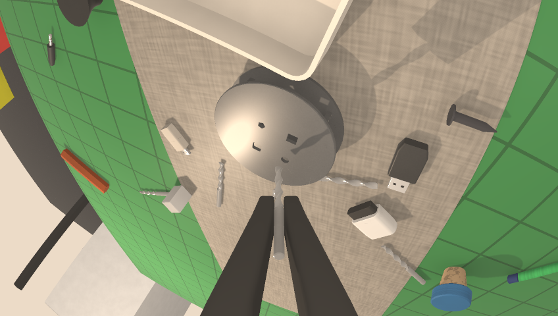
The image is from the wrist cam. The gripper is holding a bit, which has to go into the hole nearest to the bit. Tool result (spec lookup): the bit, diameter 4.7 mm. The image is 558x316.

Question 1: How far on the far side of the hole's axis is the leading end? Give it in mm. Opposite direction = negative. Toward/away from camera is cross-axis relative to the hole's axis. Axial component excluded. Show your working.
Leading end at [278, 167], hole at [284, 159]
Gap along the axis ≈ 7.5 mm
Pushed straight in, it lands at [283, 159]
Its miss has a component of 0.0 px towards the camera
Scale that way ≈ 1.05 px/mm
Offset = 0.0 / 1.05 = 0.0 mm
Answer: 0.0
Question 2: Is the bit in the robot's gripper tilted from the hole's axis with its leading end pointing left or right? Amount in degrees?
15° left
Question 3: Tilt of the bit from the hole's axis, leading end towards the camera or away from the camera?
away
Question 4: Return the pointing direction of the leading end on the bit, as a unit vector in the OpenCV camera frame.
[0.00, -0.50, 0.87]
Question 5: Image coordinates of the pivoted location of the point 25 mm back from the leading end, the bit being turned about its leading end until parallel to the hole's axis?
[260, 199]
